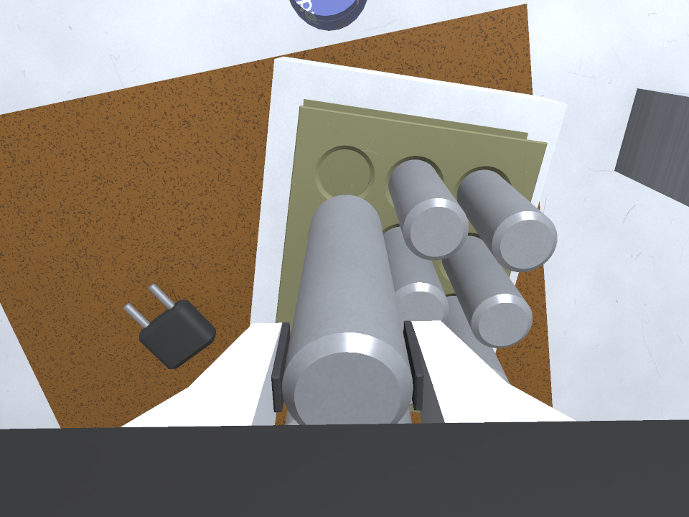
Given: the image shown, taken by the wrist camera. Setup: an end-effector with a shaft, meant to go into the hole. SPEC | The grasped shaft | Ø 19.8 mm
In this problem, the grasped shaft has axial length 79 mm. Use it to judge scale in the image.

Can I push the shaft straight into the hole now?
Yes. It's lined up and straight, so guide it straight in.
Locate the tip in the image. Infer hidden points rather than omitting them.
(345, 226)
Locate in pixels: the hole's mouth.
(344, 175)
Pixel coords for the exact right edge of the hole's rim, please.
(370, 175)
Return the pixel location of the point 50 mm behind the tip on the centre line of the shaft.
(346, 307)
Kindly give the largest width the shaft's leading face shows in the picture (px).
56 px
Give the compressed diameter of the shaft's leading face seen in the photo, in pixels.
53 px
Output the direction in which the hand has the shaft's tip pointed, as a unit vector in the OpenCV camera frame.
[0.00, -0.37, 0.93]
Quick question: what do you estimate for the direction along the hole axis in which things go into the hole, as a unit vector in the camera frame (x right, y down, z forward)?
[0.00, -0.37, 0.93]
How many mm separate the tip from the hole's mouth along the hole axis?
Unclear from nearly end-on: about 57 to 79 mm. A side view would help.
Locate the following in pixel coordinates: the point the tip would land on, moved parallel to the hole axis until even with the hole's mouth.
(345, 175)
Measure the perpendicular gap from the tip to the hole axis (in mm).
0 mm
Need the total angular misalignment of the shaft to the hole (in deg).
0 degrees
